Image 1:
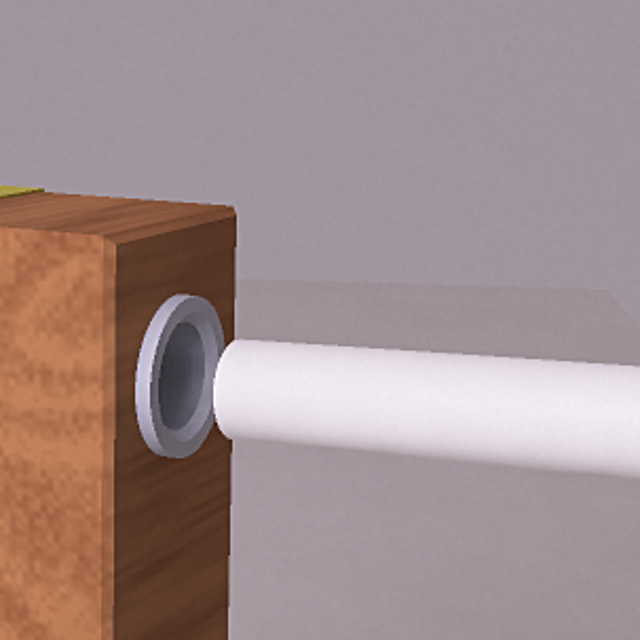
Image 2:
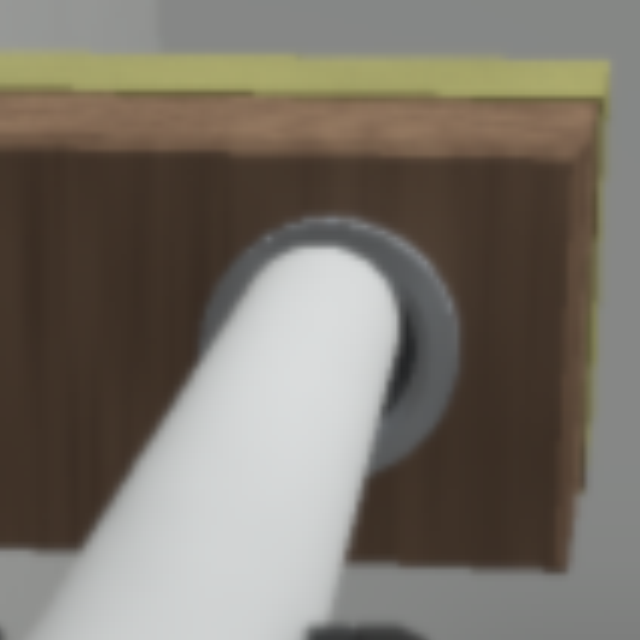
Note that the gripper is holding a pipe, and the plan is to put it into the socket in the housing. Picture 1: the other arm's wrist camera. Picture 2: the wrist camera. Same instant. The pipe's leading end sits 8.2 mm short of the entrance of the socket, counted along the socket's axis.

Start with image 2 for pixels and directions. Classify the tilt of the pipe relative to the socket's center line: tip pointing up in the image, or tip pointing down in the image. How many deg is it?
down, 2 deg

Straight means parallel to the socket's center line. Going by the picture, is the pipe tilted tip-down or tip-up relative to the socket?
tip-down

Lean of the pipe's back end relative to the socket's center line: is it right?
yes

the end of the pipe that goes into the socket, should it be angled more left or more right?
right

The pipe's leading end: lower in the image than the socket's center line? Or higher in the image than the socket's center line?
higher

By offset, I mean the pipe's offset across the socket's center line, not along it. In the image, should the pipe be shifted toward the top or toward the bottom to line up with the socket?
Toward the bottom
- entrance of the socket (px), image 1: (189, 377)
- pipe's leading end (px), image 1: (237, 389)
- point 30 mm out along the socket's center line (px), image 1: (422, 407)
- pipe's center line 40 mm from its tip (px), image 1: (570, 417)
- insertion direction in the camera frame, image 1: [-0.87, -0.11, 0.48]
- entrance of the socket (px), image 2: (327, 353)
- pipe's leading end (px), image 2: (318, 327)
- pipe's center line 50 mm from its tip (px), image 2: (263, 454)
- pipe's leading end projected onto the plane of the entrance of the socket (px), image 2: (330, 308)
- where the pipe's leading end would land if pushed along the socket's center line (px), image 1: (175, 381)
